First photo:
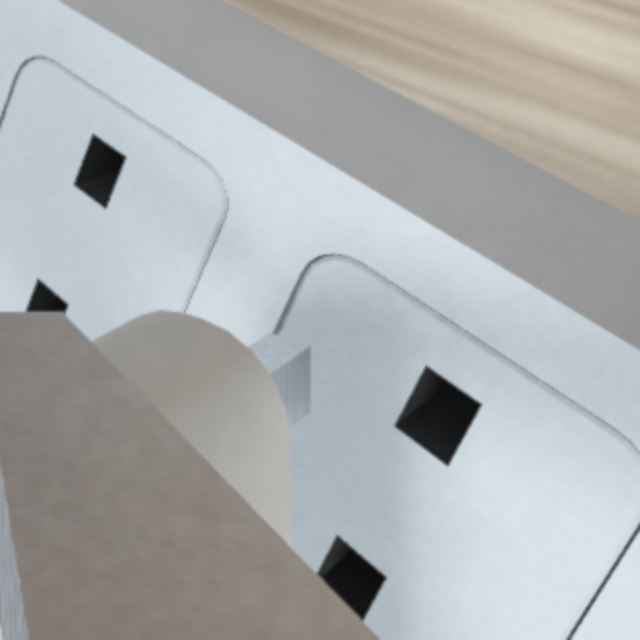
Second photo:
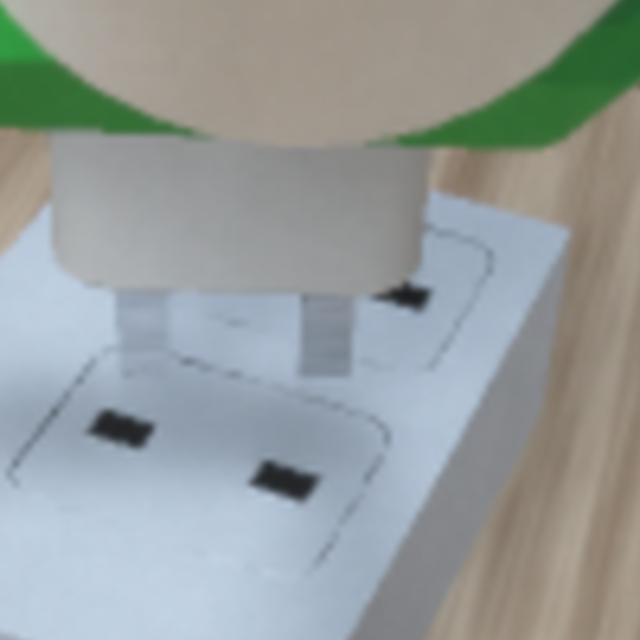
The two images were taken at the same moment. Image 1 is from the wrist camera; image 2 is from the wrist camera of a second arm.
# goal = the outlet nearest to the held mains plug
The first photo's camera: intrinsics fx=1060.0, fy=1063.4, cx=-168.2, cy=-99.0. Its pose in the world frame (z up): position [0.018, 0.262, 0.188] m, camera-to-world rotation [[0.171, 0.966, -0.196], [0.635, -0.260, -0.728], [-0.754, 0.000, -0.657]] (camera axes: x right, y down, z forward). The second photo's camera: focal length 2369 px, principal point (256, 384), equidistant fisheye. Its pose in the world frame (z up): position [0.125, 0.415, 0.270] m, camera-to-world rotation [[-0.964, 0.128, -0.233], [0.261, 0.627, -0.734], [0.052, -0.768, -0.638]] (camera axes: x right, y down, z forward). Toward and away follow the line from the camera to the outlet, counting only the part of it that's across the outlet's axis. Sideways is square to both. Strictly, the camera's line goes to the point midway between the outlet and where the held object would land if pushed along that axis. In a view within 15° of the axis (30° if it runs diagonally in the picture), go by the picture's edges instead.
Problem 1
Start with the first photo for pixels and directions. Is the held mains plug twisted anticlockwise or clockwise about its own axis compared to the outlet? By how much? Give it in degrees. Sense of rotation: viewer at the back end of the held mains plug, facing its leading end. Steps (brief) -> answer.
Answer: Across its leading end, its midline runs from (273, 474) to (314, 491)
Matched to the outlet, that would run from (274, 467) to (312, 498)
So it's rolled about 23° anticlockwise
So: 23 degrees anticlockwise

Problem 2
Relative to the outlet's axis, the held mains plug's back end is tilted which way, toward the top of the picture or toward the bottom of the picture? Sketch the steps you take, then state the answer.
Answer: Leading end at (293, 482)
10 mm back along its center line: (244, 526)
If it were straight, that would be at (241, 522)
The difference has a component of 4.7 px toward the bottom of the picture
At about 13.43 px/mm, that's 4.7 / 13.43 = 0.3 mm
Its back end leans asin(0.3 / 10) = 2° that way, so its leading end points toward the top of the picture
So: Down

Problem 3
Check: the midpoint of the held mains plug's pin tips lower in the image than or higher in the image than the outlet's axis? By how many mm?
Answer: 6.1 mm higher

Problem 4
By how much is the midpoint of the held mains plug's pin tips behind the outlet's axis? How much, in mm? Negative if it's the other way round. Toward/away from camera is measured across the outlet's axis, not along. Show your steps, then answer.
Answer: The first photo: leading end at (293, 482), outlet at (390, 501)
The second photo: leading end at (233, 367), outlet at (202, 455)
Let g be the gap along the axis, d the offset away from the first photo's camera, and s the offset downward in the first photo
s ≈ -6.1 mm
In the first photo it looks 5.7 mm out along the axis: 0.55 g + 0.83 d + 0.03 s = 5.7
In the second photo it looks 3.3 mm across the axis (right is positive): -0.8 d - 0.61 s = 3.3
Solving: g = 9.9 mm, d = 0.5 mm
So: +0.5
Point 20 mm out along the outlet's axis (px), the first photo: (297, 587)
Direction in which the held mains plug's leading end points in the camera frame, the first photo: [0.74, -0.02, 0.68]
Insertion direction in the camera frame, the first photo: [0.75, 0.00, 0.66]
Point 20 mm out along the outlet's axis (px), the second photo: (208, 327)
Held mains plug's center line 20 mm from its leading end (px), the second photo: (237, 237)
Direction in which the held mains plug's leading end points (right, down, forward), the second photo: [-0.03, 0.75, 0.66]
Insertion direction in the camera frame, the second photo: [-0.05, 0.77, 0.64]
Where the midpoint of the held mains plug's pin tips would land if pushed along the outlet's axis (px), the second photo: (230, 428)
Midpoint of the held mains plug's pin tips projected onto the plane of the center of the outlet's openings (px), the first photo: (338, 448)
